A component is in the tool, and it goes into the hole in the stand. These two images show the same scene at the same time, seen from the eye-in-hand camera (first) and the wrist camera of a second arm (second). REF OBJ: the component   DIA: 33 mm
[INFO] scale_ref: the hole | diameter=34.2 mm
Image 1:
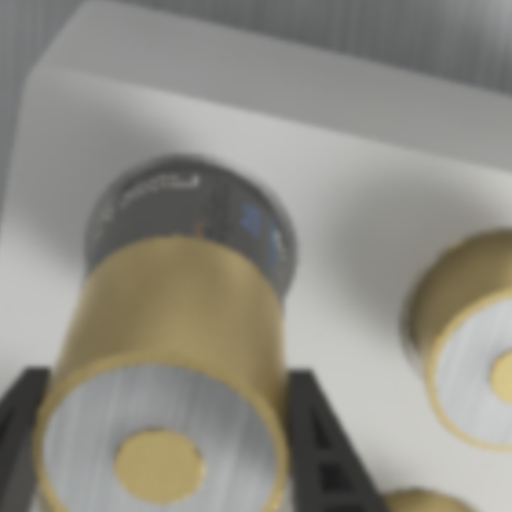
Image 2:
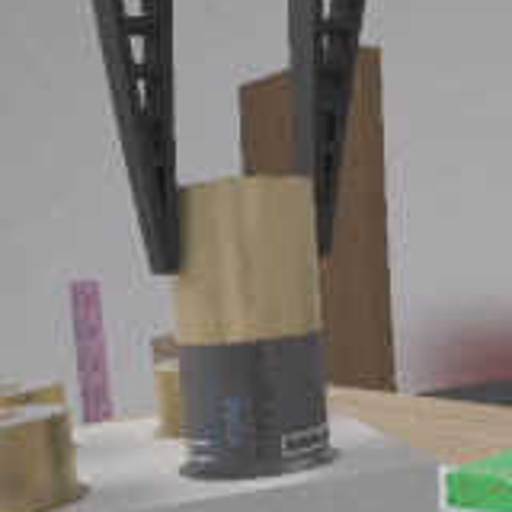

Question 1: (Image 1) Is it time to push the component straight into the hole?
Yes. It's lined up and straight, so guide it straight in.
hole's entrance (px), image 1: (190, 254)
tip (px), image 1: (189, 259)
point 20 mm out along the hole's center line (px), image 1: (182, 307)
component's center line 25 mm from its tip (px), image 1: (179, 328)
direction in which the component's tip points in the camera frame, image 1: [0.00, -0.33, 0.94]
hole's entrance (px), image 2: (259, 460)
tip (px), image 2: (259, 451)
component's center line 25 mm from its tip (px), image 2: (249, 342)
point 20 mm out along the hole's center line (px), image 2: (251, 374)
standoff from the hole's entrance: 0.0021 m
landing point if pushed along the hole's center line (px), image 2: (260, 460)
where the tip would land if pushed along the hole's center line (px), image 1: (190, 254)
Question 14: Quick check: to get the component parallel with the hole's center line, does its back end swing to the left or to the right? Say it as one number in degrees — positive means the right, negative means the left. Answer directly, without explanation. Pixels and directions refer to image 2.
0
